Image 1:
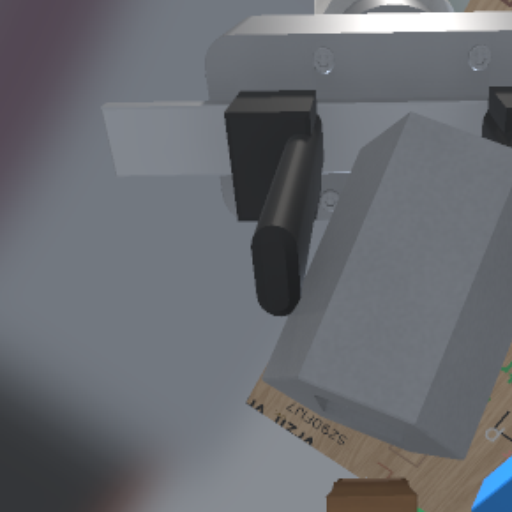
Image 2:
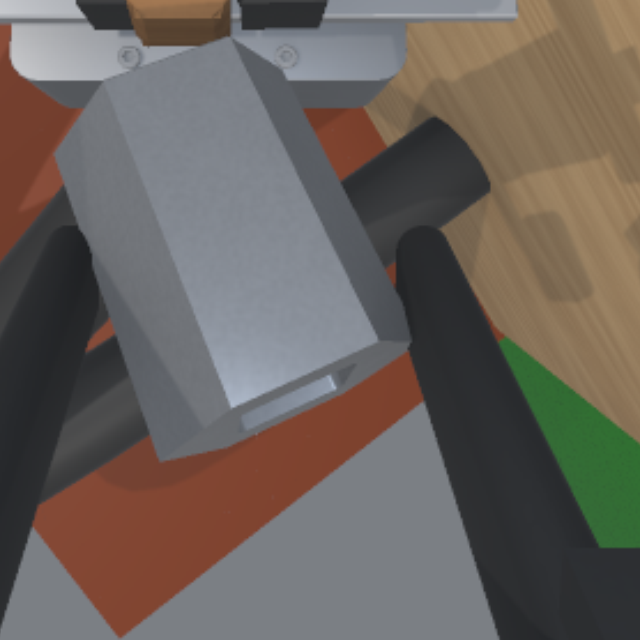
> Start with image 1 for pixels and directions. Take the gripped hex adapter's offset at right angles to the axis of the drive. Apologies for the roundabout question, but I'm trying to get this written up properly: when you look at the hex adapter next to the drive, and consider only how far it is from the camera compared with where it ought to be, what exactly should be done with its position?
Move it farther from the camera

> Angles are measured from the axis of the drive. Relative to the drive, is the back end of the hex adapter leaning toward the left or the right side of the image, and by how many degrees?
Toward the right side, 23.3 degrees

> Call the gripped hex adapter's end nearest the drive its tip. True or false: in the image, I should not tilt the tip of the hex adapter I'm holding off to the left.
True

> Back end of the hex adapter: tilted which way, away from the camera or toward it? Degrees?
Away from the camera, 6.5°

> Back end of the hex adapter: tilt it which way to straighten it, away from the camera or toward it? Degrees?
Toward the camera, 6.5°

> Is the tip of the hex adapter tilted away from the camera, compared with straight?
No

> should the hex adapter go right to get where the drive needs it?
yes

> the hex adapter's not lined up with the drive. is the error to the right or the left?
to the left
